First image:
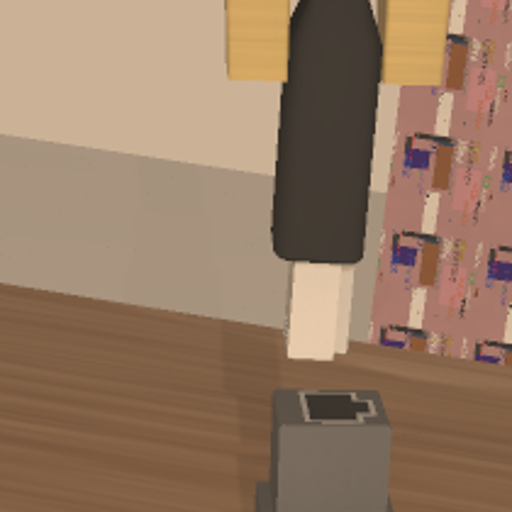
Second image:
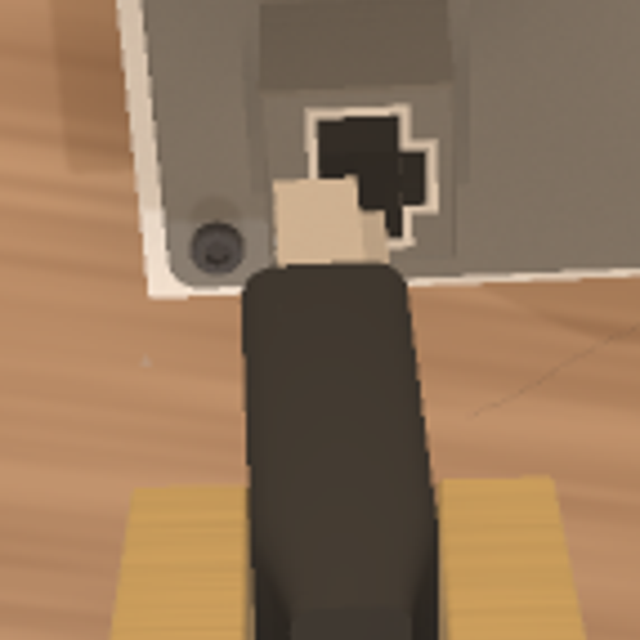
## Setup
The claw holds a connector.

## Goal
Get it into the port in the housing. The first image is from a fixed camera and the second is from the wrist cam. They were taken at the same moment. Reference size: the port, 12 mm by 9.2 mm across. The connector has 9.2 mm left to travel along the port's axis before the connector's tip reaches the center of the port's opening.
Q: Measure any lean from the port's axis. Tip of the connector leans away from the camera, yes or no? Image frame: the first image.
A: Yes
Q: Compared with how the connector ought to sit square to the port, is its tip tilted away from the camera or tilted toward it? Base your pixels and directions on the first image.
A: Away from the camera
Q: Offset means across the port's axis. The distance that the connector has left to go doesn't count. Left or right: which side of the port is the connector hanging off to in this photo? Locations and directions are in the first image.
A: left
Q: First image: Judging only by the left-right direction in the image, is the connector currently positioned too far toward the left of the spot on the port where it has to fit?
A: Yes
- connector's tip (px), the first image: [307, 347]
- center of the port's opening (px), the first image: [330, 407]
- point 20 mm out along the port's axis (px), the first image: [336, 275]
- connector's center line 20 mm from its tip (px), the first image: [318, 213]
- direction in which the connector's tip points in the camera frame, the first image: [-0.08, 0.90, 0.43]
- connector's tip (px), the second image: [316, 238]
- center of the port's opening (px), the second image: [360, 179]
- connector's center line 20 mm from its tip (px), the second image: [328, 385]
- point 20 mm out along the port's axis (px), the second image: [365, 311]
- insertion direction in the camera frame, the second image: [0.00, -0.65, 0.76]
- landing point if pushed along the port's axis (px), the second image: [315, 180]
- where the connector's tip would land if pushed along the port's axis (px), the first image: [305, 406]
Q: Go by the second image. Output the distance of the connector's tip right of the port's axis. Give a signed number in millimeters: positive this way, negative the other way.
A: -3.8
